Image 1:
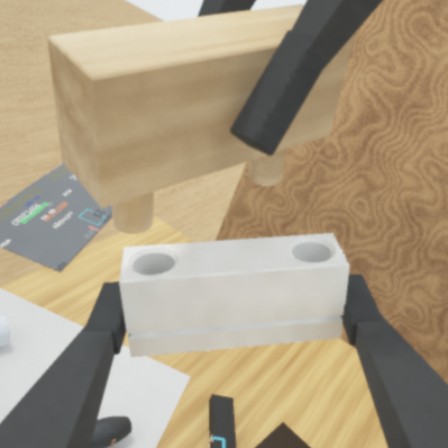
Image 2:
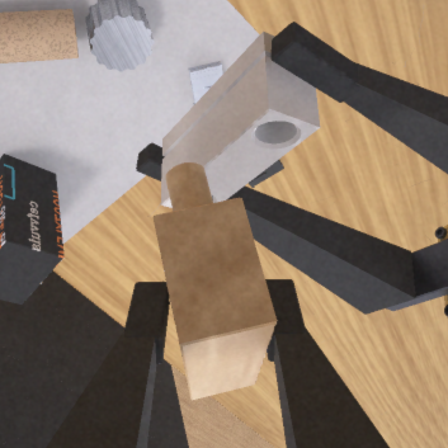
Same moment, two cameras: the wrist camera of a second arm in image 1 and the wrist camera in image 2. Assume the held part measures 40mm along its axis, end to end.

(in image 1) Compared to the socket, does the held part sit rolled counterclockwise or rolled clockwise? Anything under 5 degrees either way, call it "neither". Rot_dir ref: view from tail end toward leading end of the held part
counterclockwise
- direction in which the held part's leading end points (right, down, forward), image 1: [-0.13, 0.75, 0.64]
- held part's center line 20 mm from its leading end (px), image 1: (210, 125)

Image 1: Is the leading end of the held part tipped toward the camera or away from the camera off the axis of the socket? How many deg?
10 degrees away

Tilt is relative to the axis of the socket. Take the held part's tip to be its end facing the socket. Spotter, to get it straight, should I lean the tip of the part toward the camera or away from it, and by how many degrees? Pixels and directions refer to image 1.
Toward the camera, 10°
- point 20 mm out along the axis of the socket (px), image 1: (232, 177)
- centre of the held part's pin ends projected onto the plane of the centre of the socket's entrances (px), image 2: (187, 172)
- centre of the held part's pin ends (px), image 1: (204, 198)

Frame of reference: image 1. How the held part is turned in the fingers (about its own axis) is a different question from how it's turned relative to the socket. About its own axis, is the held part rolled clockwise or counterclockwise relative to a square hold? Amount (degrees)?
1 degree clockwise
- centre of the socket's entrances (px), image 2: (232, 171)
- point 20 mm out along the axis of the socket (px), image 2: (234, 243)
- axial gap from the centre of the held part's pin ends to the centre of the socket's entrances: 10.6 mm
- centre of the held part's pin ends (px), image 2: (187, 209)

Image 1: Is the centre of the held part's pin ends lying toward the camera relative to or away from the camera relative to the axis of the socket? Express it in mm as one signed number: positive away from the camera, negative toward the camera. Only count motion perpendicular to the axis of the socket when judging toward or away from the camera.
9.1

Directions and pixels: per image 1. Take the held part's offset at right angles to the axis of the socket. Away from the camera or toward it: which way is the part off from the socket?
away

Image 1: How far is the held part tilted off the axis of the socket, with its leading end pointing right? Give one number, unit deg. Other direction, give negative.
-6

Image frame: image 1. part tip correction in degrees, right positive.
6
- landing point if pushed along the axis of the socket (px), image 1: (205, 236)
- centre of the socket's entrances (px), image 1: (234, 255)
